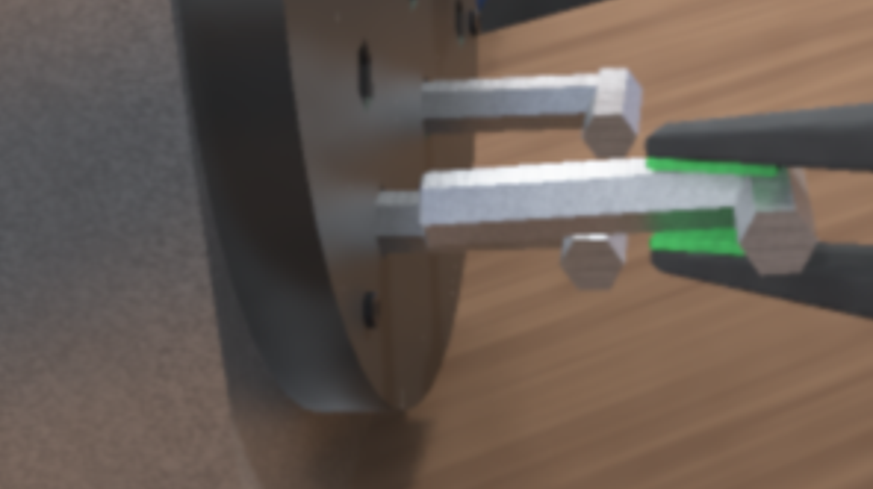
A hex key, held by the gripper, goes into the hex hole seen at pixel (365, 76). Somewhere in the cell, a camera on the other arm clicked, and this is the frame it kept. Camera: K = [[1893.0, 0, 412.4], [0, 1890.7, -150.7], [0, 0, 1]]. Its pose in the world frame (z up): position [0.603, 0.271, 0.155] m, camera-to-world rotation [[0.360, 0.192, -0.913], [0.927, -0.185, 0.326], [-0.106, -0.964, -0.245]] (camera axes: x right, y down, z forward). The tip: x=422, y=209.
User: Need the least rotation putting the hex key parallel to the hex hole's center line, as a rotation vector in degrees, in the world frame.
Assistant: [-1, 0, -2]
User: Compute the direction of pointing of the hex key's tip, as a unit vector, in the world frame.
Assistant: [-0.47, -0.88, -0.02]
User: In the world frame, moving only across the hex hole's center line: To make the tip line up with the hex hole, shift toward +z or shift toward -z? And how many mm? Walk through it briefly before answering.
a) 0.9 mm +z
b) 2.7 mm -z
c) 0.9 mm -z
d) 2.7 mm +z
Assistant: Move toward the bottom of the picture ≈ -16.1 mm, along [0.34, -0.20, -0.92]
Move further from the camera ≈ 31.1 mm, along [-0.79, 0.46, -0.39]
z: -16.1 × -0.92 + 31.1 × -0.39 = 2.7 mm
=> d
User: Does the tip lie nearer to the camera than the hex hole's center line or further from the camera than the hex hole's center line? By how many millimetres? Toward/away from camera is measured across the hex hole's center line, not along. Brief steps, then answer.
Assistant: Tip at x=422, y=209, hex hole at x=365, y=76
Gap along the axis ≈ 12.6 mm
Pushed straight in, it lands at x=312, y=213
Its miss has a component of 56.6 px nearer to the camera
Scale that way ≈ 1.82 px/mm
Offset = 56.6 / 1.82 = 31.1 mm
=> nearer, 31.1 mm
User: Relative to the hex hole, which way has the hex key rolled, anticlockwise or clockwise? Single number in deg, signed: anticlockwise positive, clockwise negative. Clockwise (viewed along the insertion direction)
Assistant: -1
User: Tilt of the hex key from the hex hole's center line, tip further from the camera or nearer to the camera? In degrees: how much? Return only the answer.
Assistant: nearer, 2 deg
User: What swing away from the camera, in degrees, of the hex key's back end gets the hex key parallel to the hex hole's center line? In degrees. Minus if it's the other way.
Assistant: -2
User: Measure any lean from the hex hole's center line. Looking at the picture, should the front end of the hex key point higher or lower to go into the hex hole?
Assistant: higher
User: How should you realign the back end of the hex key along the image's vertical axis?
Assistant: Tilt it down
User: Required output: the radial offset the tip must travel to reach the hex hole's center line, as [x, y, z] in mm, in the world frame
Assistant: [-30.2, 17.5, 2.6]
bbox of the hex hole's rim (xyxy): [359, 44, 371, 107]
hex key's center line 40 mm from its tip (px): x=786, y=186
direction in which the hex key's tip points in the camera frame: [-0.99, 0.09, 0.14]
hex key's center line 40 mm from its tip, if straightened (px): x=787, y=198
